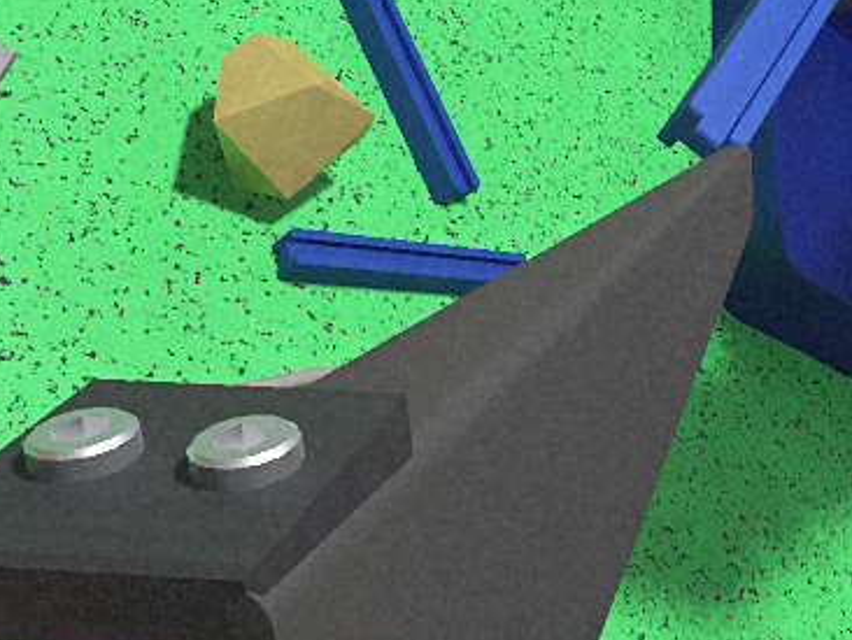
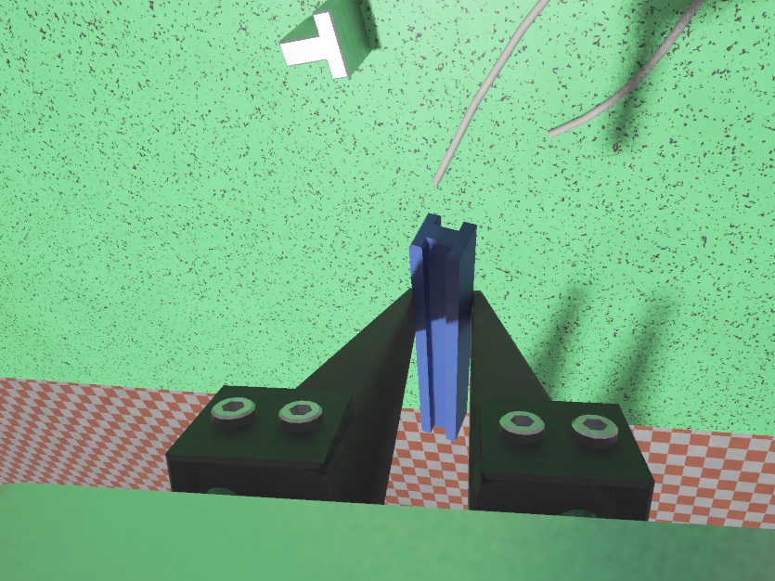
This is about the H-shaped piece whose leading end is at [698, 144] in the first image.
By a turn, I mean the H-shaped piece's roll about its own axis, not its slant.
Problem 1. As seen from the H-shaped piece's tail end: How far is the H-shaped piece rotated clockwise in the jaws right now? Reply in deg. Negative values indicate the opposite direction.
17

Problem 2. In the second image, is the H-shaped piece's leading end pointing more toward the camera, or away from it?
away
